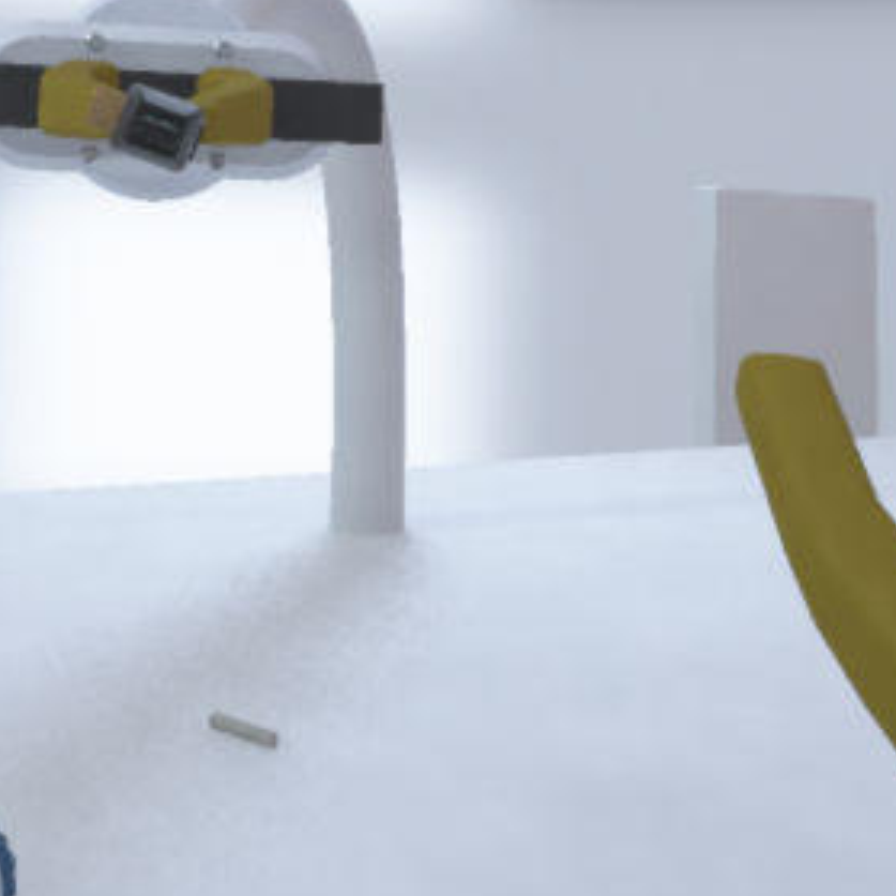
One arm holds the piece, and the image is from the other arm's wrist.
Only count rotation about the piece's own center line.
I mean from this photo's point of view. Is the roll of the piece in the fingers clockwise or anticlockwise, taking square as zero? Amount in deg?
Clockwise, 17°
